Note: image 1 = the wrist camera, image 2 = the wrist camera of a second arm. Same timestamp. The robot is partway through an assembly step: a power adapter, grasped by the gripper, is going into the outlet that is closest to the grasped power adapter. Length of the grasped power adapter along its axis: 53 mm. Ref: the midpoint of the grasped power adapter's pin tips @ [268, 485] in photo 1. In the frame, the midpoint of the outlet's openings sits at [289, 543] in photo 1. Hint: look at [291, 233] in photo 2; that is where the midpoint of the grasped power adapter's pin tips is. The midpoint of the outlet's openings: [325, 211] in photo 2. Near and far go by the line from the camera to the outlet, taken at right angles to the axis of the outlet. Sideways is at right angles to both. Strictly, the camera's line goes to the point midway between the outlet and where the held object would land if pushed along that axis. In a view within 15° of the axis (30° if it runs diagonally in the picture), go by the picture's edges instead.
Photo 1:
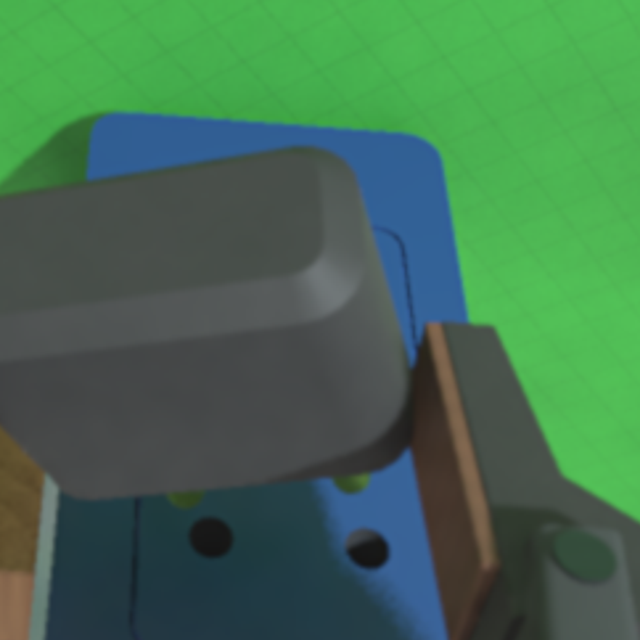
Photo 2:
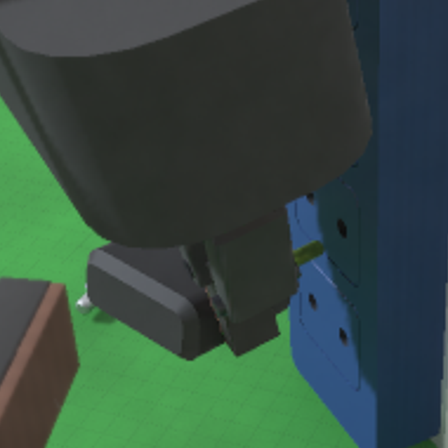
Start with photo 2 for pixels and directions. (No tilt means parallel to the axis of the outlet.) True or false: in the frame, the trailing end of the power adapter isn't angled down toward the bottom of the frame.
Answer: False
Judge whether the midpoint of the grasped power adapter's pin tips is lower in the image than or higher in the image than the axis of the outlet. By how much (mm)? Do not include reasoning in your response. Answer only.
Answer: 3.1 mm lower
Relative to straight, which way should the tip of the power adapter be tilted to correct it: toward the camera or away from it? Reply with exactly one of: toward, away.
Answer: toward
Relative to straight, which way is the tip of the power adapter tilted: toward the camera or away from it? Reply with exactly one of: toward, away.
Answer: away
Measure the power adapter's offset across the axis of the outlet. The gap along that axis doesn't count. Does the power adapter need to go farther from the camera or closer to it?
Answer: Farther from the camera, by 3.1 mm.
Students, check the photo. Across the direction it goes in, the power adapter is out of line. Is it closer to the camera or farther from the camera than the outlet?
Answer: Closer
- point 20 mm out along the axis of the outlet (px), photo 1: [318, 459]
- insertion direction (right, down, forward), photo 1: [-0.06, 0.65, 0.75]
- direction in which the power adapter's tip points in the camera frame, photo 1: [0.31, 0.54, 0.78]
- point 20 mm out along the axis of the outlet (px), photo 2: [257, 231]
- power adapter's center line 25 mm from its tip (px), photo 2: [223, 266]
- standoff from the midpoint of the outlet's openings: 12.2 mm
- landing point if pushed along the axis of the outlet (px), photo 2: [333, 221]
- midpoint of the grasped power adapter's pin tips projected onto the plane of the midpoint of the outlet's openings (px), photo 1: [253, 534]
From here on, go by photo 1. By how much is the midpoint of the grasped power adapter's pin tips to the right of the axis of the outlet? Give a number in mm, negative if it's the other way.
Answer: -4.3
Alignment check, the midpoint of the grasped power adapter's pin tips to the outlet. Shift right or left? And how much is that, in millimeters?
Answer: 4.3 mm right
